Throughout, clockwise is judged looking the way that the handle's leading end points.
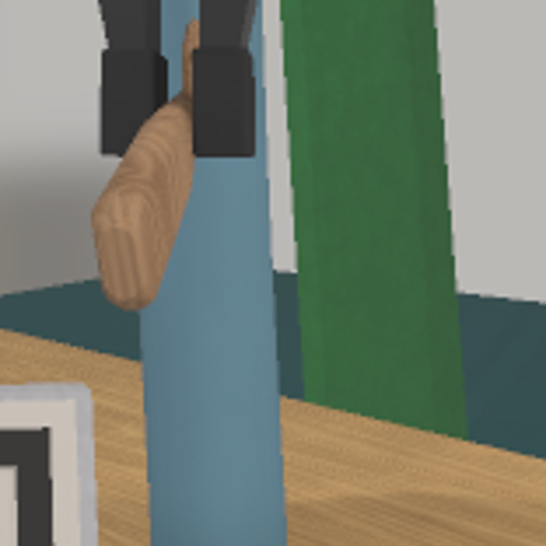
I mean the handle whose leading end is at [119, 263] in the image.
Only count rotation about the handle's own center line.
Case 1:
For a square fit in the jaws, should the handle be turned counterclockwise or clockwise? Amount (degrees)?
counterclockwise, 6°
